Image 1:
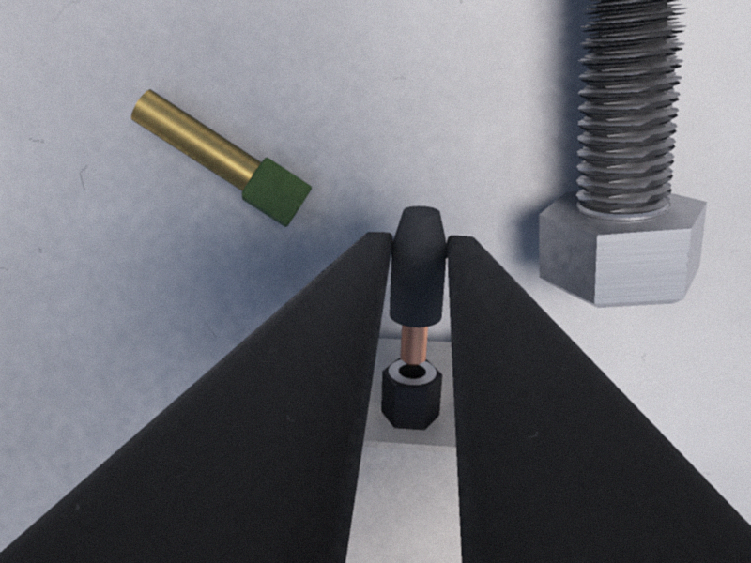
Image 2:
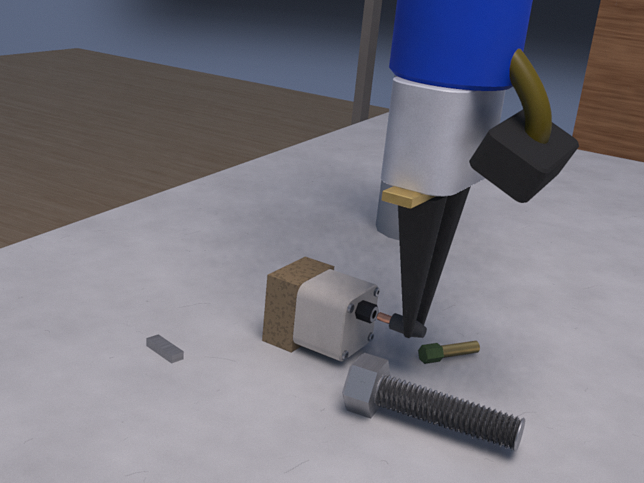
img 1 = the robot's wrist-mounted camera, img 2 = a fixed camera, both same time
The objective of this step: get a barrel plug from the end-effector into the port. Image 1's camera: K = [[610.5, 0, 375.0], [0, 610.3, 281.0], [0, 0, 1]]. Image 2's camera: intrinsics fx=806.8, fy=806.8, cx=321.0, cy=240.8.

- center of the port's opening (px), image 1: (412, 371)
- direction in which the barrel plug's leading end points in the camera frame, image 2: [-0.83, -0.27, 0.48]
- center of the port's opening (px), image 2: (374, 314)
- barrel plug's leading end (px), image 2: (378, 315)
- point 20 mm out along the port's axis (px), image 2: (401, 324)
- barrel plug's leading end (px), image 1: (412, 360)
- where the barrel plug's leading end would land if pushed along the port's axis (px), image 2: (374, 314)
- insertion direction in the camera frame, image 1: [-0.02, 0.91, 0.42]
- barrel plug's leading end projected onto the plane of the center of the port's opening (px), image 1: (412, 371)
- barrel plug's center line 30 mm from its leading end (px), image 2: (419, 330)
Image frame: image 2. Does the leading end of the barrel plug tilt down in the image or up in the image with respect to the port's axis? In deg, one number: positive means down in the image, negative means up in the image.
0
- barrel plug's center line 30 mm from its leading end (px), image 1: (420, 227)
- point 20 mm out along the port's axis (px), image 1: (416, 287)
